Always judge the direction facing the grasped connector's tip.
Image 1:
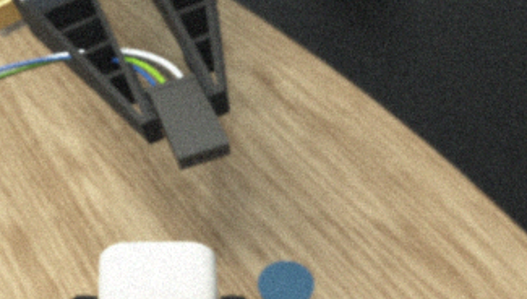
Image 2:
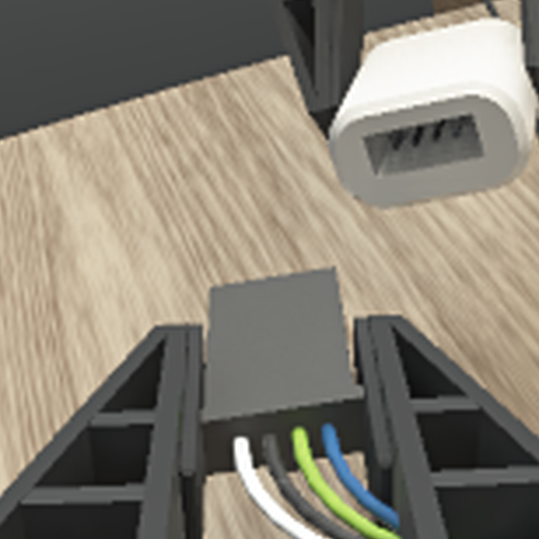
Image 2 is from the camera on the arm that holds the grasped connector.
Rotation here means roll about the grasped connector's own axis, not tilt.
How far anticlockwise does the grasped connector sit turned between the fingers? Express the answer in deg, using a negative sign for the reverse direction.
-7

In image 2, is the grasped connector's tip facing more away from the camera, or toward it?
away
